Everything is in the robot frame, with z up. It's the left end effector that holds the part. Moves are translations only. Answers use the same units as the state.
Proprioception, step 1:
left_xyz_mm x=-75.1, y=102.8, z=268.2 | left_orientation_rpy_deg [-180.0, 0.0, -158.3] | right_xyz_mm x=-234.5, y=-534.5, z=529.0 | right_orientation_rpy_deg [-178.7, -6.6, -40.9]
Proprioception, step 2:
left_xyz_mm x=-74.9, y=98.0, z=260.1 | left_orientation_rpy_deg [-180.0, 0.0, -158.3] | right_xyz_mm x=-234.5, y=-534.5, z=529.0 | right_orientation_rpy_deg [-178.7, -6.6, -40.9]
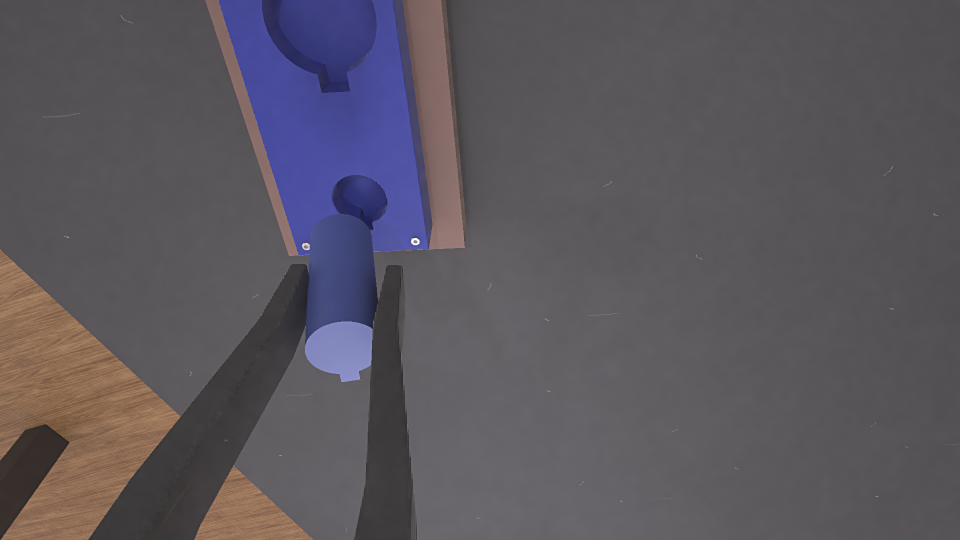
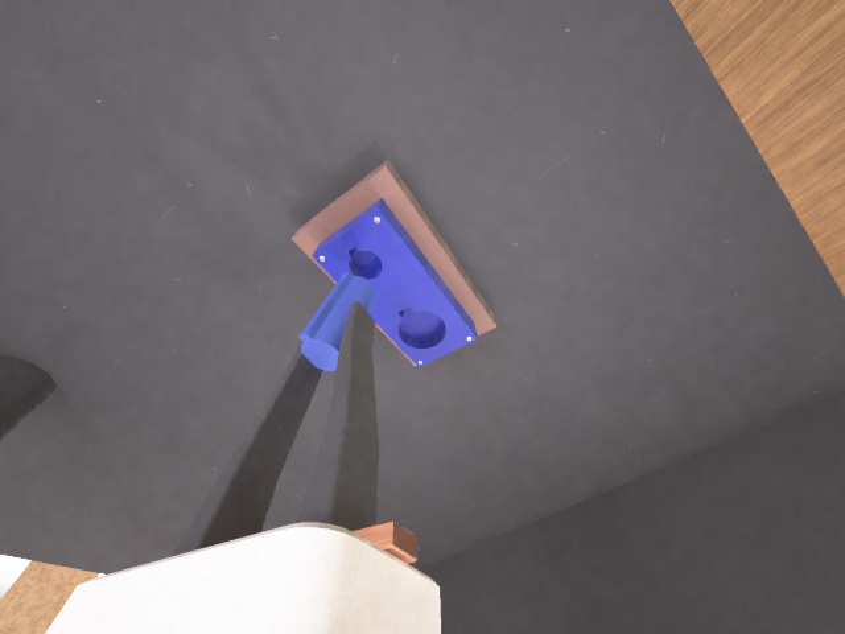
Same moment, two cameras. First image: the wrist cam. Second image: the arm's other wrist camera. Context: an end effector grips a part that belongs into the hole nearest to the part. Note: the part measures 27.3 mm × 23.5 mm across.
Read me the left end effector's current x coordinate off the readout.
-74.9

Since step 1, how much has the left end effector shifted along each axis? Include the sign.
x=0.2, y=-4.8, z=-8.1

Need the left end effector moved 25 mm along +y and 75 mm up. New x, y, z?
x=-74.9, y=123.0, z=335.1

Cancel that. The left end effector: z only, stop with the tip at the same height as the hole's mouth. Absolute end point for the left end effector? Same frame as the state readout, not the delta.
x=-74.9, y=98.0, z=226.7
